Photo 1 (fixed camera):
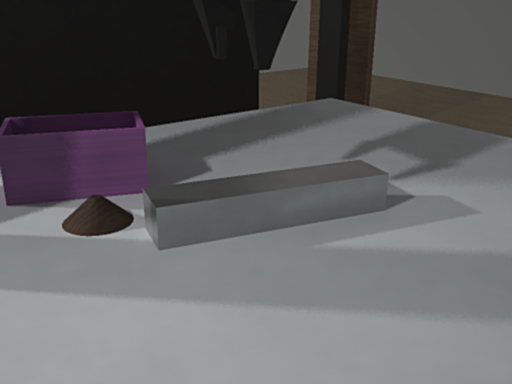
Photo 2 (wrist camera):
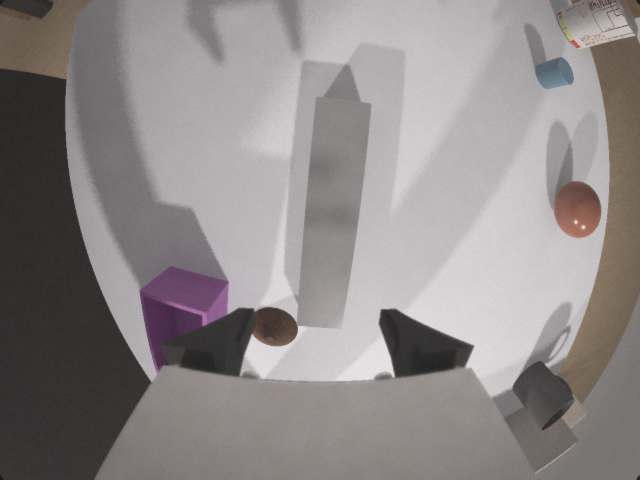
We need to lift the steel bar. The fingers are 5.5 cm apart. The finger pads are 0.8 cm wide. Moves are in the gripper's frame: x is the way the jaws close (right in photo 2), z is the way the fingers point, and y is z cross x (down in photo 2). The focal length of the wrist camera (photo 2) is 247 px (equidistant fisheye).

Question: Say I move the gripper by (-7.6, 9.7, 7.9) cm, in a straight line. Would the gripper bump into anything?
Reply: Yes

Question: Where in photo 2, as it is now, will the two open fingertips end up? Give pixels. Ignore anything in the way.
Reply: (210, 347) and (264, 352)

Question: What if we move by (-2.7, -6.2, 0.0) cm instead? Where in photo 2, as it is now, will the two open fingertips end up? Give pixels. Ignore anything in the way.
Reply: (181, 174) and (319, 168)

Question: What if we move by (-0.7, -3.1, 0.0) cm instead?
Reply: (231, 250) and (369, 251)

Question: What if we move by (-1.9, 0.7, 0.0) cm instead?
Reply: (219, 325) and (335, 330)

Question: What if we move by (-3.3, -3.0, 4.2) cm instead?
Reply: (214, 226) and (307, 226)

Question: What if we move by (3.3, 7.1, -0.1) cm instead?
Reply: (325, 409) and (413, 402)

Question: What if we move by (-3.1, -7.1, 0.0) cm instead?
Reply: (172, 154) and (307, 144)

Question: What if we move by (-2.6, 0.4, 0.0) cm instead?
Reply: (205, 318) and (320, 325)
